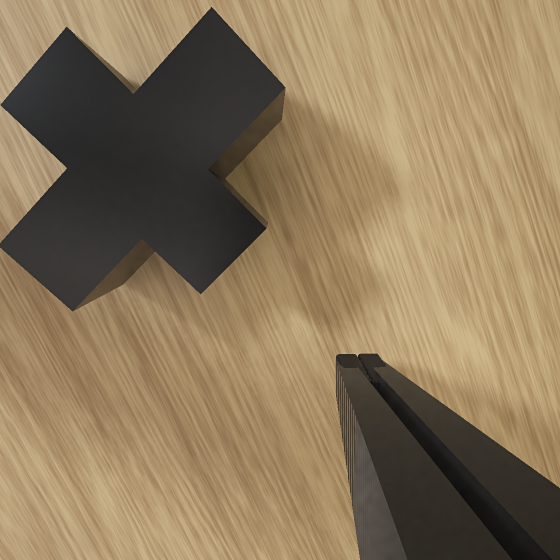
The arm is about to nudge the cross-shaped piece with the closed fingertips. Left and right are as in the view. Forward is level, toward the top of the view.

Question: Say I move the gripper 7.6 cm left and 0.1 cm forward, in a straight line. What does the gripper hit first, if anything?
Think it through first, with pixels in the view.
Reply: Path of the gripper's tip: (356, 372) to (110, 372)
Height above the table: 1.6 cm to 1.6 cm
Nothing is in the way.
Answer: Nothing
